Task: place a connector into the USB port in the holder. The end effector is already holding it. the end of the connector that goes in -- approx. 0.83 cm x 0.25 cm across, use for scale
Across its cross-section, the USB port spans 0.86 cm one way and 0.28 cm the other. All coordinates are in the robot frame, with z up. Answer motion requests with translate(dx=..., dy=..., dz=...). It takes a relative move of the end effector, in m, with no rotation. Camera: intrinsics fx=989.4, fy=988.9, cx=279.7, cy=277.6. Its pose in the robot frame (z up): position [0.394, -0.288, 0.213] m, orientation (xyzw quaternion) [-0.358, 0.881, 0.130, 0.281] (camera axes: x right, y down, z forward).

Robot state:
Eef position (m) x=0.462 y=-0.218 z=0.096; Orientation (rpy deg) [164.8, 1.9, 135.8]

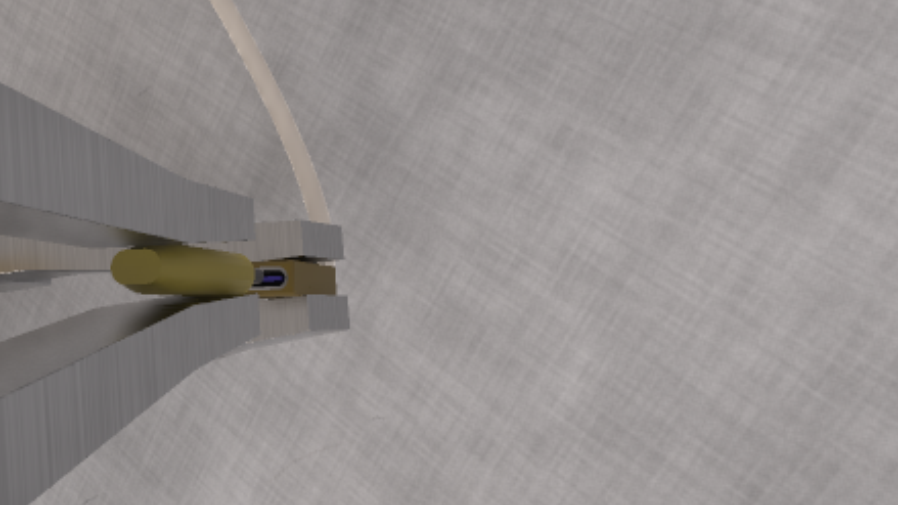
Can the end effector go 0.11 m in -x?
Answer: translate(dx=-0.110, dy=0.000, dz=0.000)
